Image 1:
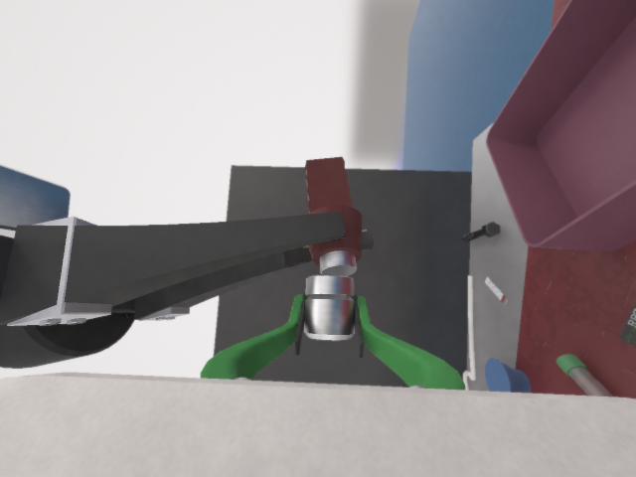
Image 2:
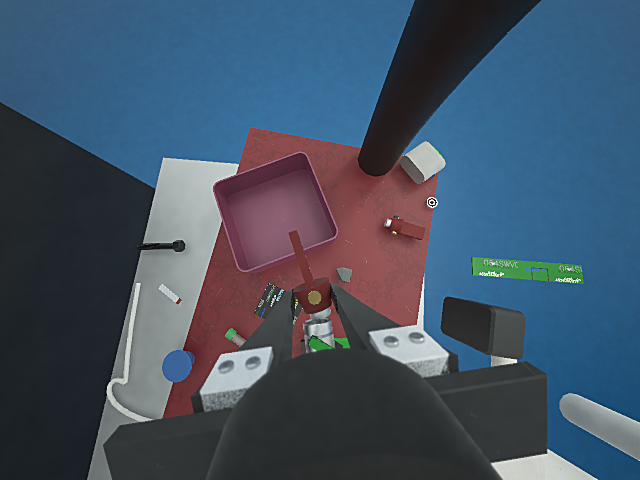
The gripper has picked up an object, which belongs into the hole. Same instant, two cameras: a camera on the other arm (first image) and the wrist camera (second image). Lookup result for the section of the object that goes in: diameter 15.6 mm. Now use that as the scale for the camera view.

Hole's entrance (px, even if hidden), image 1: (329, 278)
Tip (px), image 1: (338, 272)
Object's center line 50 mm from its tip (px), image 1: (327, 183)
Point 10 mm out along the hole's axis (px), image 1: (330, 256)
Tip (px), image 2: (321, 315)
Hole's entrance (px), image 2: (316, 320)
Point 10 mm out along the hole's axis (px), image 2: (314, 306)
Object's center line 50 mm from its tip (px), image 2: (299, 251)
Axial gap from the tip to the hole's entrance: 2.4 mm
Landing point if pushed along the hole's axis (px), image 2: (321, 318)
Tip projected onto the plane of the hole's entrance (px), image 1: (338, 277)
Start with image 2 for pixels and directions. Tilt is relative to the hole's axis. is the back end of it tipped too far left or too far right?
left
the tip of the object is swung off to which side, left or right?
right
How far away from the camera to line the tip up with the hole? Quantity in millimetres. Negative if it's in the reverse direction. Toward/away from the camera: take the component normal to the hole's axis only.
-3.8
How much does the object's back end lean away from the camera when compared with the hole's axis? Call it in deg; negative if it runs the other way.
-7.0
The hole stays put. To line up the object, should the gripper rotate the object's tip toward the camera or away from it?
Rotate the tip 7.0° toward the camera.
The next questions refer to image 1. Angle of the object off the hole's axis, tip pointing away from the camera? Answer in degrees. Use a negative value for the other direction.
-10.8
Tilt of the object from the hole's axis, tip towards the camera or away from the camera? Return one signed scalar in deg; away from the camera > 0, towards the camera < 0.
-10.8
